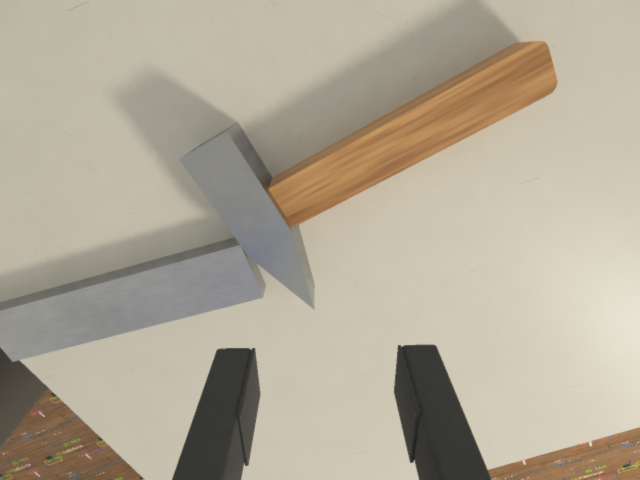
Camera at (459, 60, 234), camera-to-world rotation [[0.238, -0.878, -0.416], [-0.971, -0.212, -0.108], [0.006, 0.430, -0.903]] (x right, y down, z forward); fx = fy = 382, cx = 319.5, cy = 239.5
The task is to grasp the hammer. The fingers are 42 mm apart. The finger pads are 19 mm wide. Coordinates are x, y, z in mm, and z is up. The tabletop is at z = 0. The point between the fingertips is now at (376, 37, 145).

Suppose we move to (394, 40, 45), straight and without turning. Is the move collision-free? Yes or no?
Yes

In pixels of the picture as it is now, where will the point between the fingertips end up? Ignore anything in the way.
(326, 202)

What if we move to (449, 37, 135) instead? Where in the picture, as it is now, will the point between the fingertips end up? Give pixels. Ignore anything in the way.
(397, 126)

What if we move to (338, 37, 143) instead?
(299, 445)

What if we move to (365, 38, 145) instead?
(316, 396)

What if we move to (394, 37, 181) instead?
(352, 436)

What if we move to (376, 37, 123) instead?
(325, 324)

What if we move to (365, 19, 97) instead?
(358, 314)

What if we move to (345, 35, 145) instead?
(310, 439)

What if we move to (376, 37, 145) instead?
(326, 369)
